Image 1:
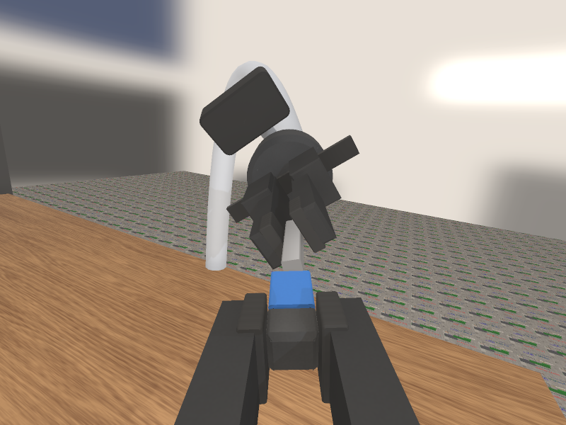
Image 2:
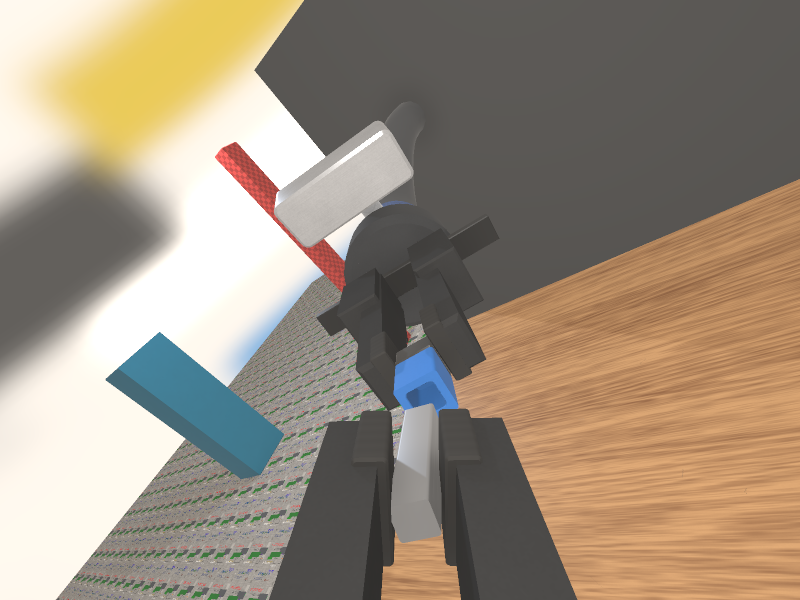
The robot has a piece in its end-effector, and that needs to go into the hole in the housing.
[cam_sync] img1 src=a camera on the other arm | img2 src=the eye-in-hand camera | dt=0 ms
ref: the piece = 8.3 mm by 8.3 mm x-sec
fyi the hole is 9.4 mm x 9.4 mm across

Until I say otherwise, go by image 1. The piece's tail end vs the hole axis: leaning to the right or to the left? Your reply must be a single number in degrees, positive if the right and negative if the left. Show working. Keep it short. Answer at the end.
Tip at [292, 268]
30 mm back along its center line: [294, 230]
If it were straight, that would be at [291, 234]
The difference has a component of 3.5 px to the right
At about 1.92 px/mm, that's 3.5 / 1.92 = 1.8 mm
Its tail end leans asin(1.8 / 30) = 3° that way, so its tip points to the left
=> 3
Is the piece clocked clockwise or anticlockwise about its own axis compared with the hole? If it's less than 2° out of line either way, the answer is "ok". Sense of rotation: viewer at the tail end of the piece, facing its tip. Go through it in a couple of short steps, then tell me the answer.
Across its tip, its midline runs from [283, 269] to [302, 266]
Matched to the hole, that would run from [282, 267] to [302, 268]
So it's rolled about 11° clockwise
=> clockwise
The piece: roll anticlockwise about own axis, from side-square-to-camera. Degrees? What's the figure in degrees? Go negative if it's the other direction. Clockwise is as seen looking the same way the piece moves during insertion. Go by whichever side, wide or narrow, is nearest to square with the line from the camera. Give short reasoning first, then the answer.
Across its tip, its midline runs from [283, 269] to [302, 266]
Square to the camera, that would run from [282, 267] to [302, 268]
So it's rolled about 15° clockwise
=> -15
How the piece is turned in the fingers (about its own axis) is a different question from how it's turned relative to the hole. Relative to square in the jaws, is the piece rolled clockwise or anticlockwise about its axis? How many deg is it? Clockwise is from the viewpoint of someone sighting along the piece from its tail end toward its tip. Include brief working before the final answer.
Across its tip, its midline runs from [283, 269] to [302, 266]
Square in the fingers, that would run from [284, 271] to [301, 264]
So it's rolled about 18° anticlockwise
=> anticlockwise, 18°
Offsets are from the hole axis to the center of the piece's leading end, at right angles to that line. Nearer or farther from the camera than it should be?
nearer
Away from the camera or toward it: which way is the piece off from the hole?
toward
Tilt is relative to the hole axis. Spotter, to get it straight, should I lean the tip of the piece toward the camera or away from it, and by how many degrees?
Toward the camera, 4°
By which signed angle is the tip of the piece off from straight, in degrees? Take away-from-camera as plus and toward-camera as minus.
+4°
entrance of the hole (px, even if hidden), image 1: [291, 287]
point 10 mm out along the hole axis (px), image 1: [290, 271]
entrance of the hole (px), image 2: [426, 400]
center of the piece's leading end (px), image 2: [423, 419]
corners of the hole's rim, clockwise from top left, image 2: [404, 395], [431, 380], [447, 404], [420, 418]
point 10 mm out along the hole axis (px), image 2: [427, 419]
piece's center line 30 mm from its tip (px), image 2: [415, 504]
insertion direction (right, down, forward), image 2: [0.02, -0.28, 0.96]
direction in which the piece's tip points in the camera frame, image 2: [0.11, -0.25, 0.96]
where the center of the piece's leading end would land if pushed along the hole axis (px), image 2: [421, 398]
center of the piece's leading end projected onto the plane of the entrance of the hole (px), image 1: [293, 284]
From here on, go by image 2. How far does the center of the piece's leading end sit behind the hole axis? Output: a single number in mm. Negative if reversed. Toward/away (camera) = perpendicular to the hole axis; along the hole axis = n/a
-0.5
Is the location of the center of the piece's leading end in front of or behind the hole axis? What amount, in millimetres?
in front, 0.5 mm
